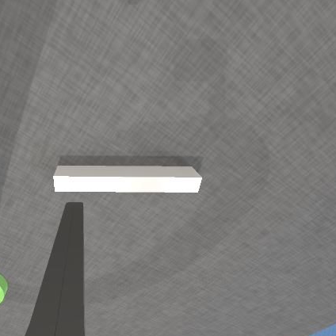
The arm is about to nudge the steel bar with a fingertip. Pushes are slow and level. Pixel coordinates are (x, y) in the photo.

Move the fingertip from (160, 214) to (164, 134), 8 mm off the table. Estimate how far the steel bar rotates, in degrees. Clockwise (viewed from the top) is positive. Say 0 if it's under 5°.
-38
